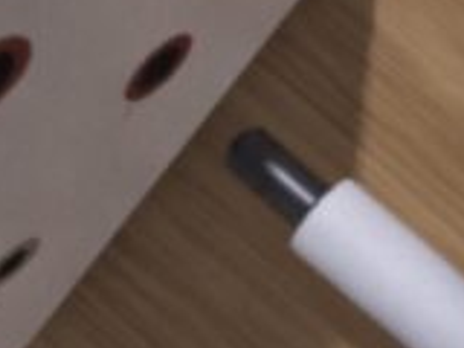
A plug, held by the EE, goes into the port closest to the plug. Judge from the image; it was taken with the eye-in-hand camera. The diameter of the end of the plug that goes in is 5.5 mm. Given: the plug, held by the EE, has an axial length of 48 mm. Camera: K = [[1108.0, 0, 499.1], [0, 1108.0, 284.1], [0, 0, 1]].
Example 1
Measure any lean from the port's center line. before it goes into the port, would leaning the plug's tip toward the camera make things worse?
no
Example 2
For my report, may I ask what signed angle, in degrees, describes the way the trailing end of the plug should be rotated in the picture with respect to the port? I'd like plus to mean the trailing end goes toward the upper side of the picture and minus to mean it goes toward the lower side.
-2°
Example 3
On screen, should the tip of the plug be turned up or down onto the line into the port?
up
